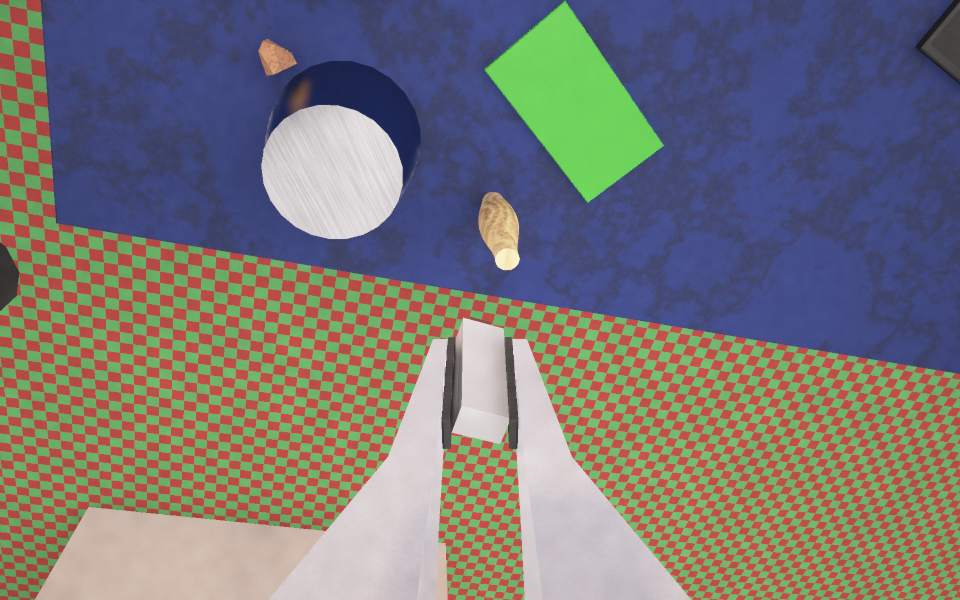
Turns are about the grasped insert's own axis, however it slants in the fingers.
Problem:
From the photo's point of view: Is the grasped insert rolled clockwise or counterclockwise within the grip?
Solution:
clockwise

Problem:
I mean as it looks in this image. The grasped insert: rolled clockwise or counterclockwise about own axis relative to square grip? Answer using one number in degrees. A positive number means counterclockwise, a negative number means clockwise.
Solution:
-18
